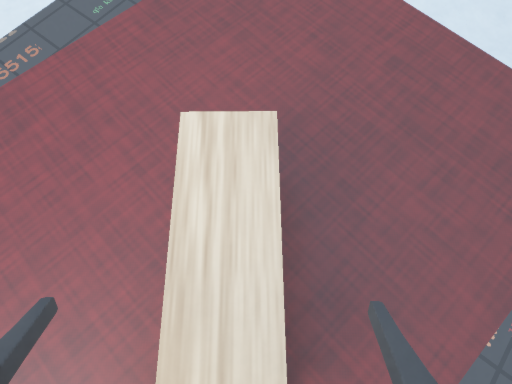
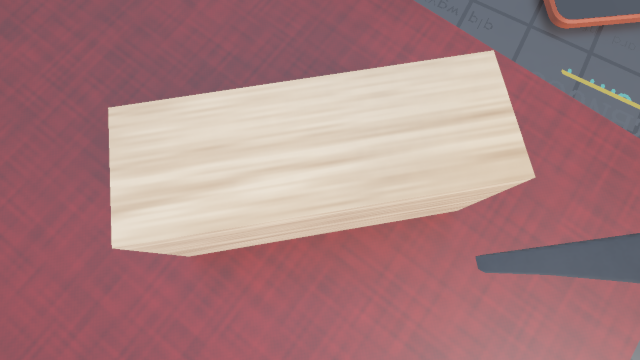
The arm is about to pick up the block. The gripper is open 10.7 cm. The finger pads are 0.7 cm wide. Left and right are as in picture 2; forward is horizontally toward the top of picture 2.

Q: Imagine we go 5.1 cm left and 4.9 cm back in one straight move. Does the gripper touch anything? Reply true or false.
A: false
